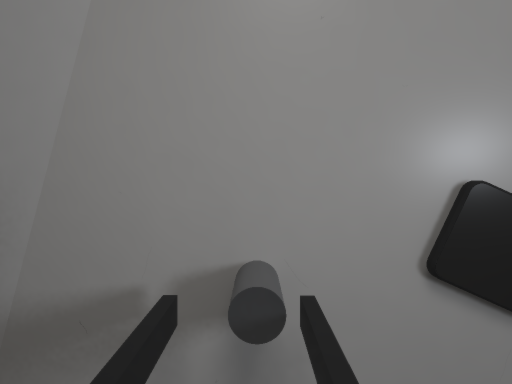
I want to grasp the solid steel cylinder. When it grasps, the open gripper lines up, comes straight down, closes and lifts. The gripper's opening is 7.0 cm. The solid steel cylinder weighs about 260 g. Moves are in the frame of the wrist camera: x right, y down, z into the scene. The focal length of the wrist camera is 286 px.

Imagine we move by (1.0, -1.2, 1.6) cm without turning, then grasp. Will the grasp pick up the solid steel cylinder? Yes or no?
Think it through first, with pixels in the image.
Open fingertips: (199, 280) and (311, 280)
Their height above the table: 1.5 cm
Way in: clear.
The fingers overlap it by 3.4 cm from their tips.
Width at the pads: 2.9 cm
Once gripped, the pads press on it head-on.
Weight: about 260 g
Center of mass: (257, 296), 0.8 cm horizontally from the middle of where it's gripped
The pads can hold that.
Answer: Yes

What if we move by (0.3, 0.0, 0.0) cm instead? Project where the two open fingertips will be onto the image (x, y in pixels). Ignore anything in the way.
(182, 309) and (304, 310)

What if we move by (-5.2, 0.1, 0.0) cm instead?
(86, 311) and (208, 311)
